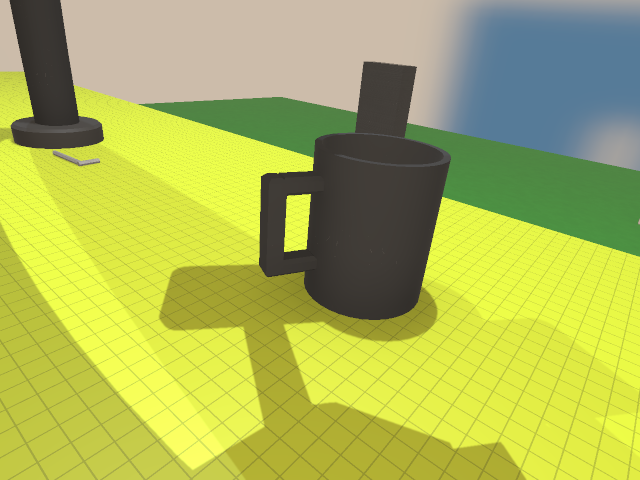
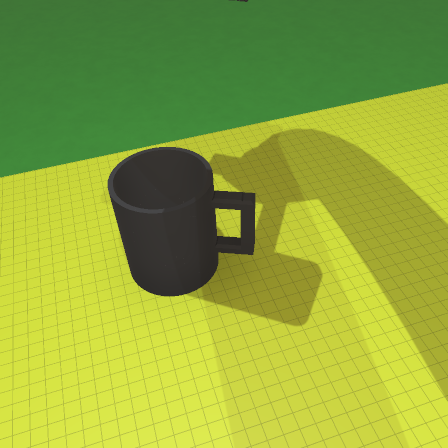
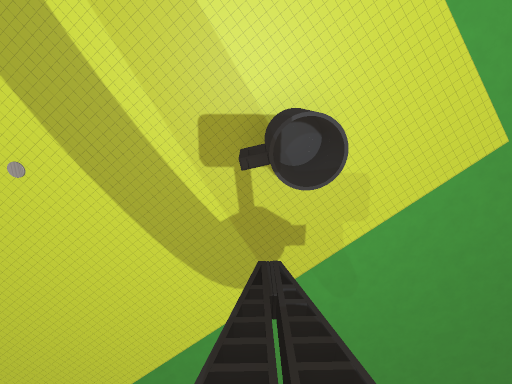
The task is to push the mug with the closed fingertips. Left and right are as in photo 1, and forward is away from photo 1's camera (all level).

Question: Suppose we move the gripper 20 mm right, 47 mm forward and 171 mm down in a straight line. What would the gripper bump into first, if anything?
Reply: The mug
